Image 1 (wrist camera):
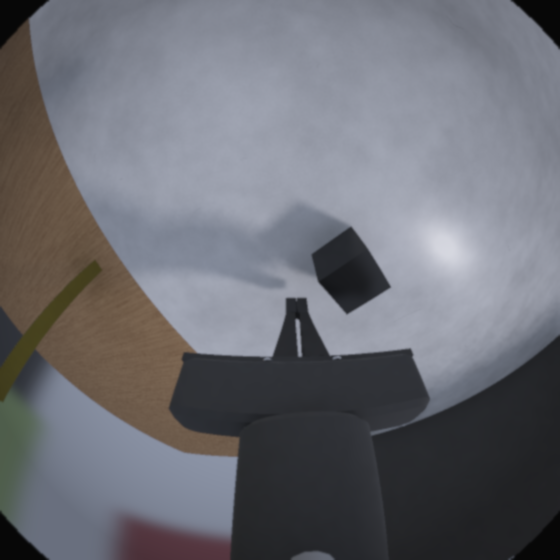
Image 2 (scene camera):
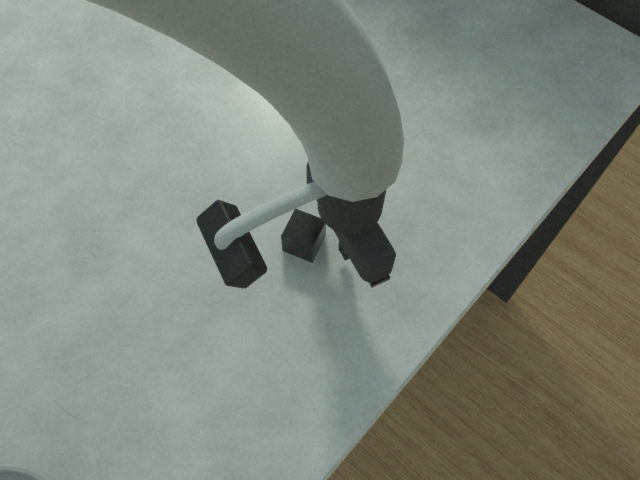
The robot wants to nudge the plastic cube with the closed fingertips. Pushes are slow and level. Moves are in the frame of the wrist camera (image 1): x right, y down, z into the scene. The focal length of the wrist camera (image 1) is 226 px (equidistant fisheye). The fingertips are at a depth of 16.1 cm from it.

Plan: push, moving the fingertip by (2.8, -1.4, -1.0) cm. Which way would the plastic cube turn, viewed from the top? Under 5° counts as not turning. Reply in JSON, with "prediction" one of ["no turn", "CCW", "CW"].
{"prediction": "CCW"}

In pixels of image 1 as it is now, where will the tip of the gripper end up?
(338, 281)

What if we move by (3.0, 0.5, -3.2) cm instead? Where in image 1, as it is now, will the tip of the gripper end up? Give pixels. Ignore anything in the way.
(349, 314)
